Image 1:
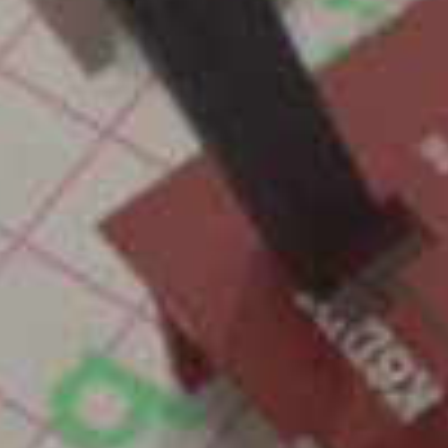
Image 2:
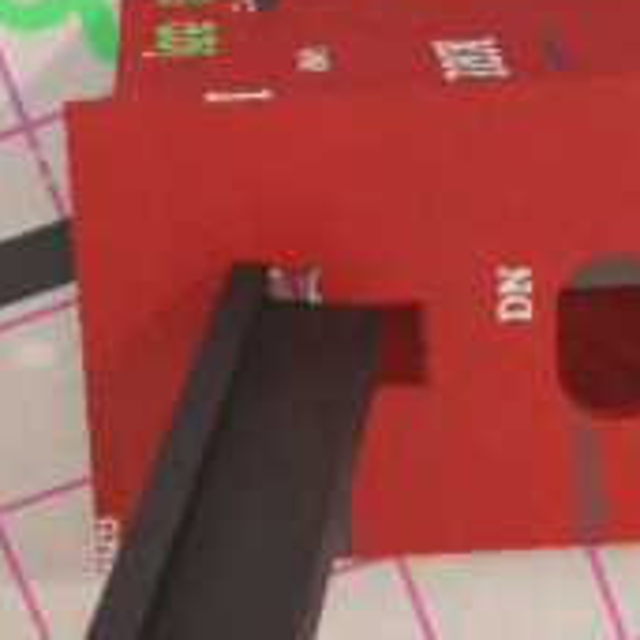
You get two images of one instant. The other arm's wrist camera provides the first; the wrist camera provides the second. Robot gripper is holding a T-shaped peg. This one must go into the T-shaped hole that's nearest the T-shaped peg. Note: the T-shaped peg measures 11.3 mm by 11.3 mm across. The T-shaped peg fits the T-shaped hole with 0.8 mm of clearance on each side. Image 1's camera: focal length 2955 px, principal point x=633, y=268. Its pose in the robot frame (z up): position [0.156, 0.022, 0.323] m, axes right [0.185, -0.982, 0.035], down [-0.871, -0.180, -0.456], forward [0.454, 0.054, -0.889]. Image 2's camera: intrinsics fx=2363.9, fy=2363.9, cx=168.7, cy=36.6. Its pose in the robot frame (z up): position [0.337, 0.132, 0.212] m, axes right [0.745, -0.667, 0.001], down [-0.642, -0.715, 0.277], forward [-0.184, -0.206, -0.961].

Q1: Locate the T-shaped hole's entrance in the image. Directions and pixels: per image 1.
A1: x=364, y=251
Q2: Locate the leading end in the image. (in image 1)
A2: x=327, y=234
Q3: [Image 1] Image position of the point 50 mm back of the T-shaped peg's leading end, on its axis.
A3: x=231, y=67
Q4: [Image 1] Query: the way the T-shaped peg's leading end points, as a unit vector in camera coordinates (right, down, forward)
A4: [0.07, 0.29, 0.95]
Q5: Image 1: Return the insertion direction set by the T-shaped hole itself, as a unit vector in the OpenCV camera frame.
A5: [-0.03, 0.46, 0.89]
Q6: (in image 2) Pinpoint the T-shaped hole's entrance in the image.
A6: x=338, y=353
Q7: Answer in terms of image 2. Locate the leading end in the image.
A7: x=306, y=331
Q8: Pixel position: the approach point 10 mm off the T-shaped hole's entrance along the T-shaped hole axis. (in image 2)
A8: x=348, y=407
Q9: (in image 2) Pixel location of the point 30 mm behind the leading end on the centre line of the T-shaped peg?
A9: x=241, y=542
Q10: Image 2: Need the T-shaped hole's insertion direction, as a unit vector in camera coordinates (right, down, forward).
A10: [0.00, -0.28, 0.96]
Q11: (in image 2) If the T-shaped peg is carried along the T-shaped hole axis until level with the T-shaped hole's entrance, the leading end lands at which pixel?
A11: x=304, y=318
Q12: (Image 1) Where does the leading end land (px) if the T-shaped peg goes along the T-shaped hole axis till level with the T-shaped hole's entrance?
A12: x=328, y=245
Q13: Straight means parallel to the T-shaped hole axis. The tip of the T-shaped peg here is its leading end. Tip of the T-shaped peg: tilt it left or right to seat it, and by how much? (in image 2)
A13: Left by 12°
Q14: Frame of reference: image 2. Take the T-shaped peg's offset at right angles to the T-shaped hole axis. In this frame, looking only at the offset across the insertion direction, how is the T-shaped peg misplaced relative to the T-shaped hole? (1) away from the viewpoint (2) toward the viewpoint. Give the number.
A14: 2
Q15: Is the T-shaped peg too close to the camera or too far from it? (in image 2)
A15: Too close
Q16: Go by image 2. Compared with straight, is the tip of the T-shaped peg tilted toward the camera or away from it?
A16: The tip is tilted 2° toward the camera.
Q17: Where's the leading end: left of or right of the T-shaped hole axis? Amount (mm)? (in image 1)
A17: left, 4 mm
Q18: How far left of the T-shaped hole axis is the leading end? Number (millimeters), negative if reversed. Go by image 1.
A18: +4
